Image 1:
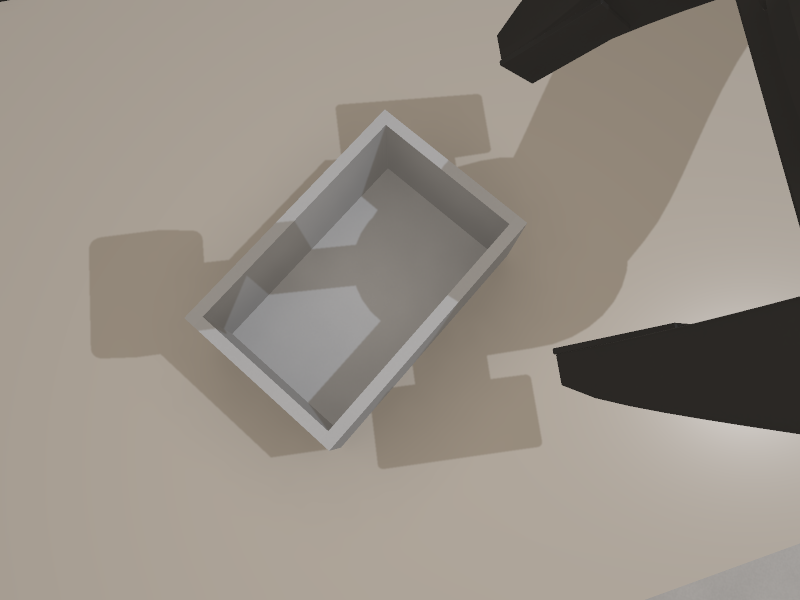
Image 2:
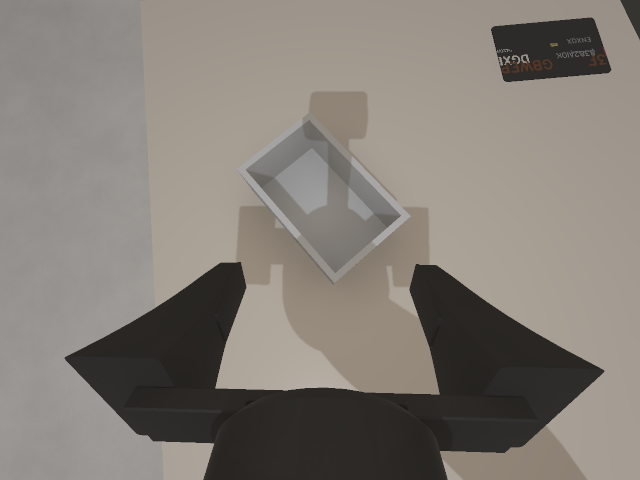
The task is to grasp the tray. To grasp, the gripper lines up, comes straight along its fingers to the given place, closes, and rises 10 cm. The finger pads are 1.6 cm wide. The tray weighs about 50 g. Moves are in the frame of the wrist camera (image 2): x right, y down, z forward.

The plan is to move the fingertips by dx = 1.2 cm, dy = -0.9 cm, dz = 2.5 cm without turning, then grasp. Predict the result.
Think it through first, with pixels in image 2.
Open fingertips: (276, 253) and (416, 255)
Their height above the table: 4.0 cm
Way in: clear.
The fingers overlap it by 0.3 cm from their tips.
They meet a corner or a slope.
That's too steep for friction to hold.
Answer: It slips out of the fingers as they lift.
